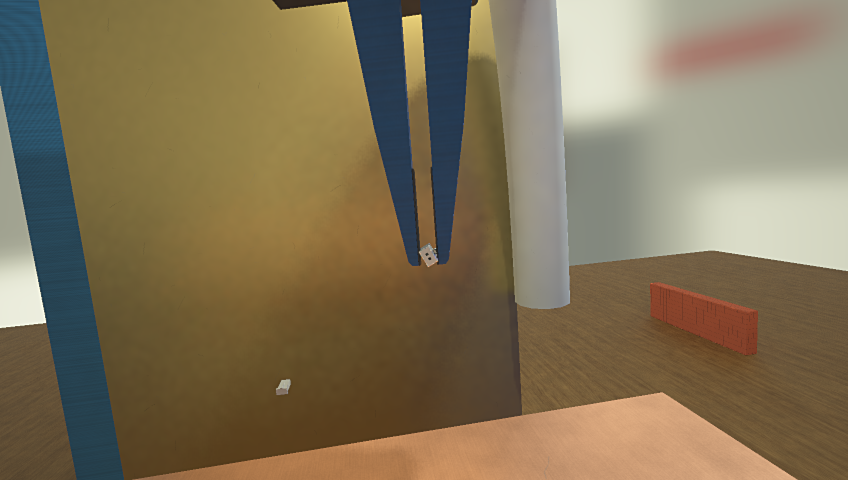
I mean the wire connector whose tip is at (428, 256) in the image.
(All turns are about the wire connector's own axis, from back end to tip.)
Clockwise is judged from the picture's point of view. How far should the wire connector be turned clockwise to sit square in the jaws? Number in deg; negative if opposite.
28.2
